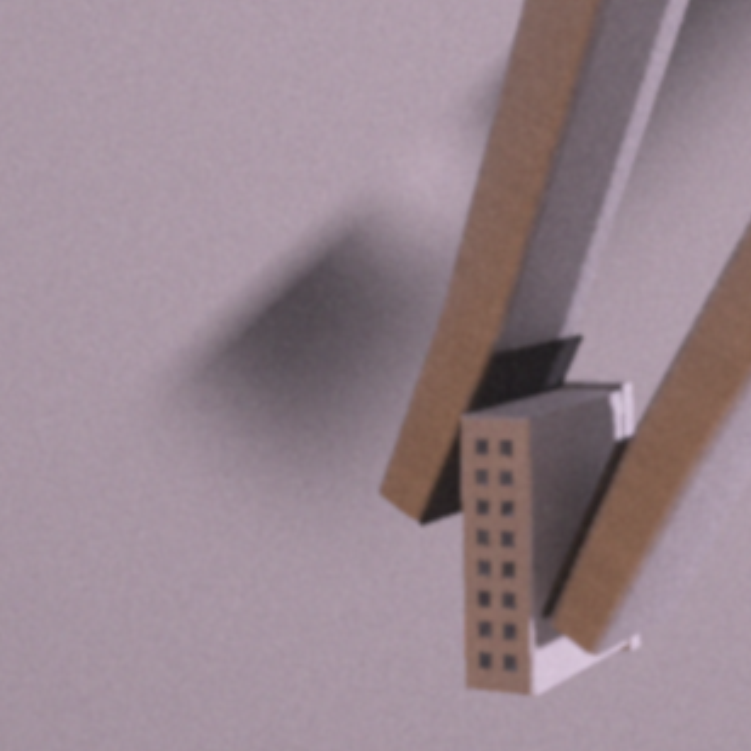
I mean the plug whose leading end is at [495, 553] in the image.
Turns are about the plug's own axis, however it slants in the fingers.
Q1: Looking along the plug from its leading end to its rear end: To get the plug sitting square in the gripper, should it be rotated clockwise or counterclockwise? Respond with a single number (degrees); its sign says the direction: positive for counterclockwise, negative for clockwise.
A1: -29

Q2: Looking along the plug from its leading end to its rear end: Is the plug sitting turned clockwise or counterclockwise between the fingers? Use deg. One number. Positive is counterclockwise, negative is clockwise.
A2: 29
